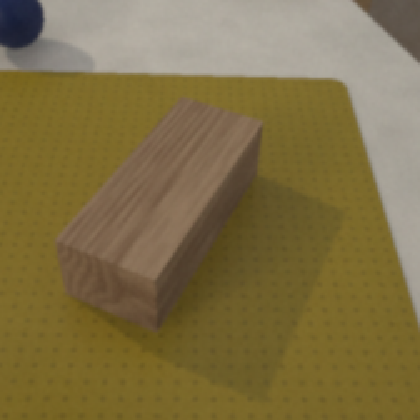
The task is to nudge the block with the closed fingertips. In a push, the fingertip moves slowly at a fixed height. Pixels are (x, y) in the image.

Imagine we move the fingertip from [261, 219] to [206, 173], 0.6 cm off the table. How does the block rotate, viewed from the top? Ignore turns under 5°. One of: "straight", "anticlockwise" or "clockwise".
anticlockwise
